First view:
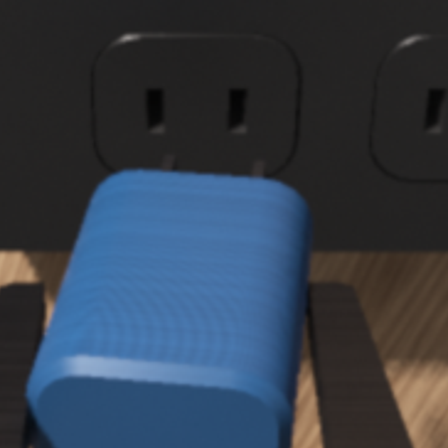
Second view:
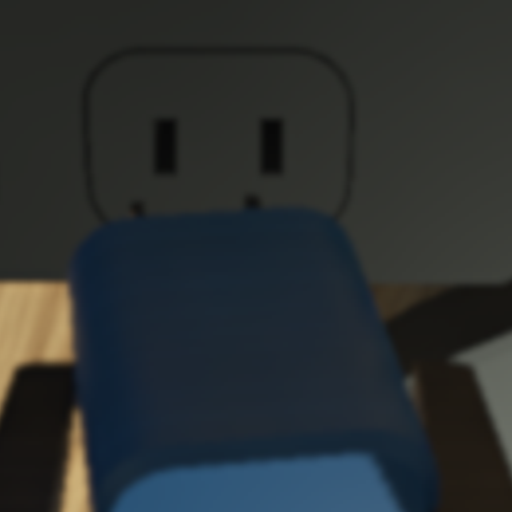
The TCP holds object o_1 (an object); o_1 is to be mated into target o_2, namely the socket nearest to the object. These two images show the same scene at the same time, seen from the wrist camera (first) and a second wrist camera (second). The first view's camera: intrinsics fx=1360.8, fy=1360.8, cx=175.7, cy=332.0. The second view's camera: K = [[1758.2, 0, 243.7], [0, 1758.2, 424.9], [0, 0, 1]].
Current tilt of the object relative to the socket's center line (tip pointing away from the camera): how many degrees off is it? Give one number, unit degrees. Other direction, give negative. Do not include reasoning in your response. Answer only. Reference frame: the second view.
+1.1

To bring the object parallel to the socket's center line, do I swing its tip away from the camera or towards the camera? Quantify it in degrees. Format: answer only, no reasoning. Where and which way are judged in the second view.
Towards, 1.1 degrees

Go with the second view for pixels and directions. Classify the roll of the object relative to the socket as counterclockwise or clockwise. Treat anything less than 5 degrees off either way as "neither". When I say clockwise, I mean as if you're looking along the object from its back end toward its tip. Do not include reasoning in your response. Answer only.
neither
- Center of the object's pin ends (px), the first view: [214, 175]
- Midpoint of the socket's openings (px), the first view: [196, 111]
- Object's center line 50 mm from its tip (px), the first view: [165, 402]
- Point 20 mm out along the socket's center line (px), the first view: [197, 177]
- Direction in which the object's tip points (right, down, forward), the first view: [0.13, -0.61, 0.78]
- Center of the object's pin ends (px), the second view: [194, 221]
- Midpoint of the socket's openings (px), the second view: [218, 147]
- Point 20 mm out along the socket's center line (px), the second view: [216, 231]
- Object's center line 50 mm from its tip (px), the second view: [257, 496]
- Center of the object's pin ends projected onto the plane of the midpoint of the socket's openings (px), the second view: [197, 144]
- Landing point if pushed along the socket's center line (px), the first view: [212, 113]
